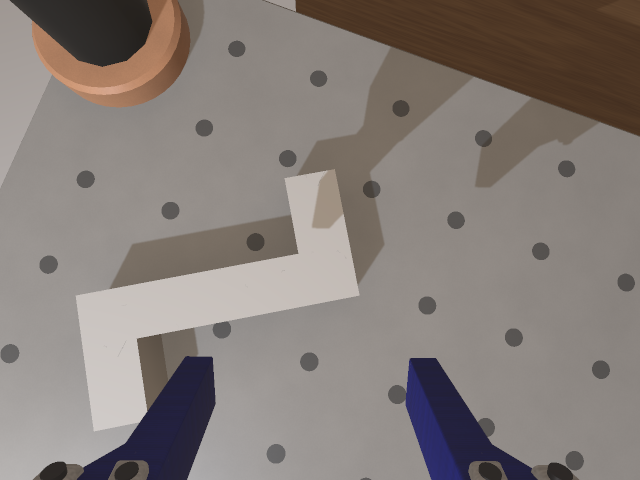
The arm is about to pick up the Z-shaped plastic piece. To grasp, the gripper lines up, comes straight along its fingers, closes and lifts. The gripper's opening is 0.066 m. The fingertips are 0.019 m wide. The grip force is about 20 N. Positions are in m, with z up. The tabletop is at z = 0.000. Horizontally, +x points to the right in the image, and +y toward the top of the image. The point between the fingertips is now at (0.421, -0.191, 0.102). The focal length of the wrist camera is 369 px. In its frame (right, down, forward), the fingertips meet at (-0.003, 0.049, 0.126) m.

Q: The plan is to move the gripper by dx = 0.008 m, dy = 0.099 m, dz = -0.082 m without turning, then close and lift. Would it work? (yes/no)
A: yes

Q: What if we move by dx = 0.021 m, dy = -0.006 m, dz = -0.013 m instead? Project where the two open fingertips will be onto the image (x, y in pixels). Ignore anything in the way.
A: (278, 387) and (452, 388)

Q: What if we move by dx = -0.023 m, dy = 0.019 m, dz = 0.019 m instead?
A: (119, 335) and (345, 337)

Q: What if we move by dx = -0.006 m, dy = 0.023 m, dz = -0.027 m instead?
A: (218, 304) and (375, 306)

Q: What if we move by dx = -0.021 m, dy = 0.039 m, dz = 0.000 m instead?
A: (156, 266) and (345, 268)

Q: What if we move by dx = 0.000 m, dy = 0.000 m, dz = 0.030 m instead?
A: (183, 415) and (436, 416)

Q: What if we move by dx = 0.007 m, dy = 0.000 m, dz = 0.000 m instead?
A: (235, 381) and (428, 382)

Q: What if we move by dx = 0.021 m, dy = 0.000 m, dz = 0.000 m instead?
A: (275, 381) and (466, 382)
